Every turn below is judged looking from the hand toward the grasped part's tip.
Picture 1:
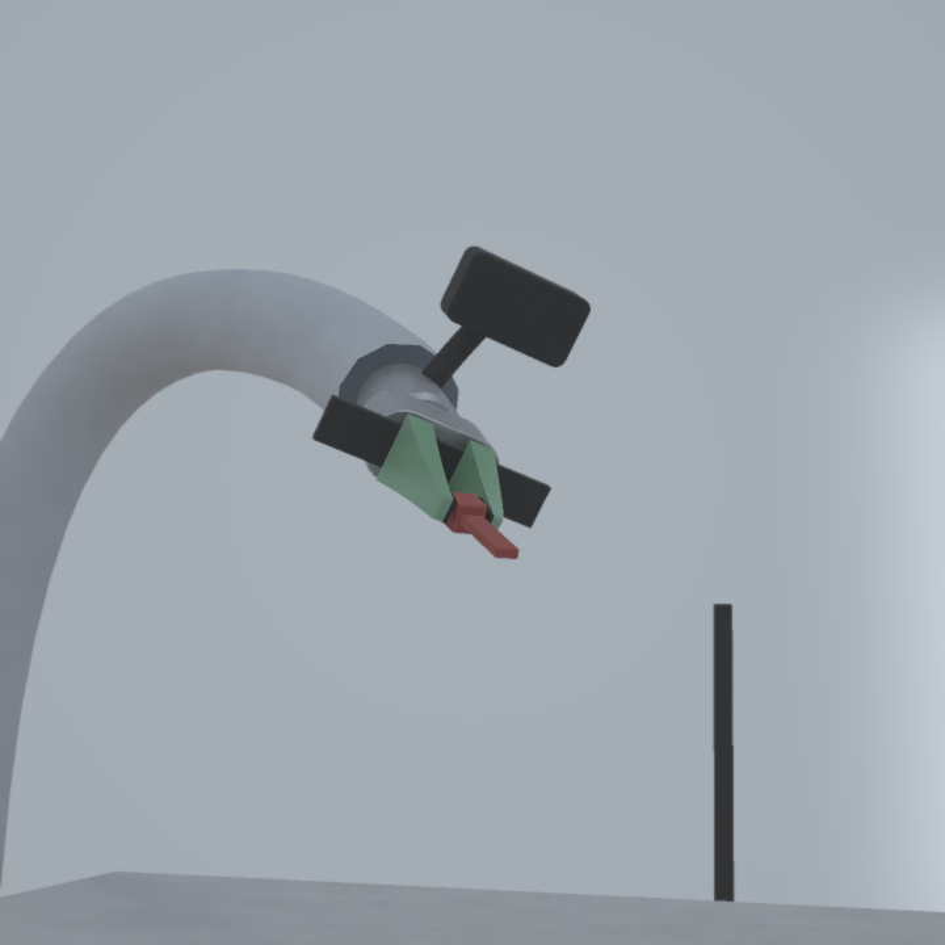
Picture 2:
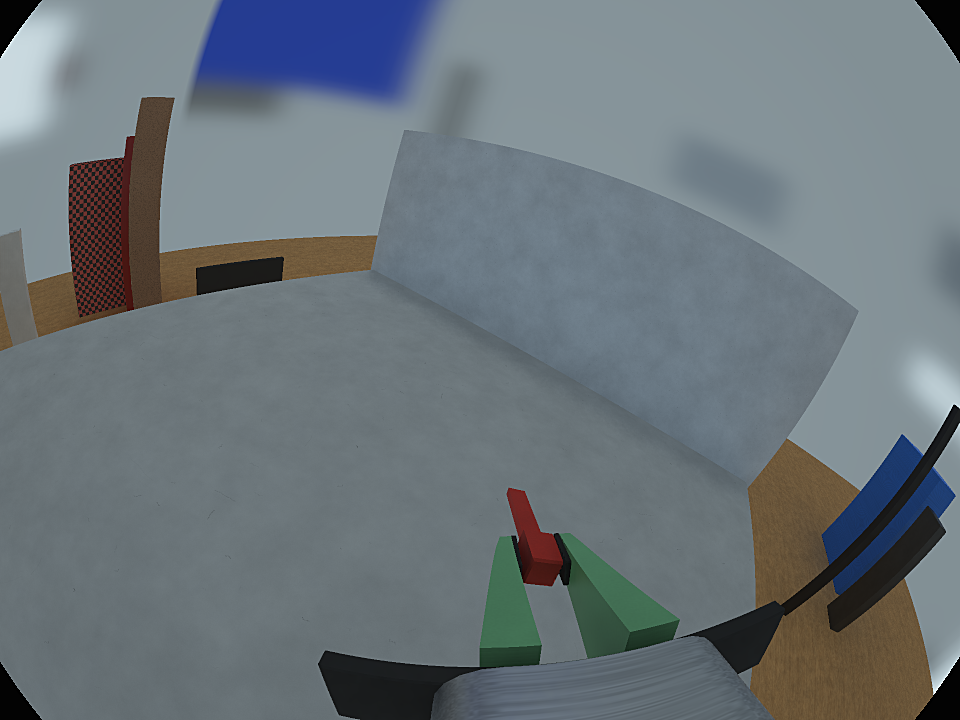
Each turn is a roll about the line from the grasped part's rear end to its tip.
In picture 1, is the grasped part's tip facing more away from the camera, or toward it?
Toward

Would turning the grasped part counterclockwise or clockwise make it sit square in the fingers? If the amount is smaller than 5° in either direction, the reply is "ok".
Counterclockwise

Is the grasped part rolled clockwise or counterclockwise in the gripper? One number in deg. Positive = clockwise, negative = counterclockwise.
17

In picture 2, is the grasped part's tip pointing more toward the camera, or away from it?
Away
